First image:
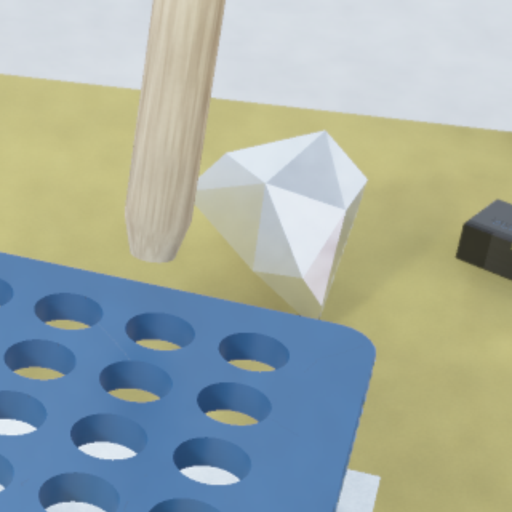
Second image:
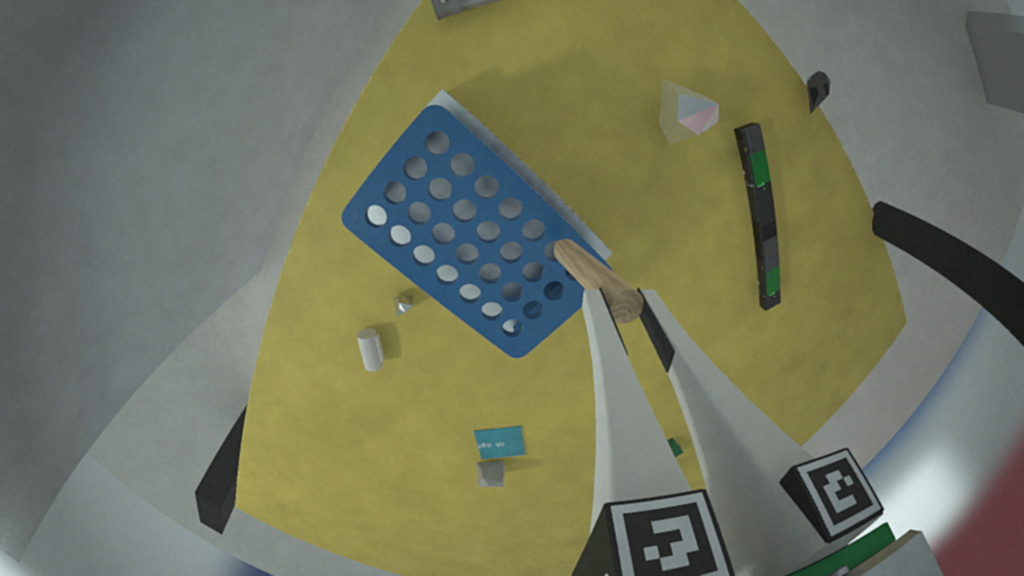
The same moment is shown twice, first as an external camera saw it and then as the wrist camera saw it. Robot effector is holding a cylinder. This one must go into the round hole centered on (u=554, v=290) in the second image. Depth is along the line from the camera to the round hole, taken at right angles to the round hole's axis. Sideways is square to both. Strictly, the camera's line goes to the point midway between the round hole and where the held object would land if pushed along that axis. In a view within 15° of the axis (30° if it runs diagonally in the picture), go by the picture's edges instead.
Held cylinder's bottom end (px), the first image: (152, 253)
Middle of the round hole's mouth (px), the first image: (234, 403)
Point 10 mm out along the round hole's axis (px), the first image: (241, 358)
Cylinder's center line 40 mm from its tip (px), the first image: (181, 53)
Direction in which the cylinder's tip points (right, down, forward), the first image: [-0.10, 0.90, 0.43]
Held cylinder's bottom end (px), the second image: (561, 247)
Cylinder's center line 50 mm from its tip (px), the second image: (593, 275)
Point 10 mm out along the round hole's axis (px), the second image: (556, 298)
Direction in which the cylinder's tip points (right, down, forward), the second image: [-0.15, -0.34, 0.93]
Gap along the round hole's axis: 13.2 mm
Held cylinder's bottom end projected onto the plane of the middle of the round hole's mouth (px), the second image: (557, 239)
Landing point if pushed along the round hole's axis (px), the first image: (145, 311)
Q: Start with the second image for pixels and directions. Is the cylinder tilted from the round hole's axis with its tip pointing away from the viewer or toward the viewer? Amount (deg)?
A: Away, 3°
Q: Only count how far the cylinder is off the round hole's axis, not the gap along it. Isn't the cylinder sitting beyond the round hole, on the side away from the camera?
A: No
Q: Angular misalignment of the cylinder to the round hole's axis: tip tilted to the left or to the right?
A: Left
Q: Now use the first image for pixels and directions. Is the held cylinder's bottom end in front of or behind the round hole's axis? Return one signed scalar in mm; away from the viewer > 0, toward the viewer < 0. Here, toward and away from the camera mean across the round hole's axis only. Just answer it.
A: 28.1
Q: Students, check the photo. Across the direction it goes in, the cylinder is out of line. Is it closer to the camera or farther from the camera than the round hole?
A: Farther
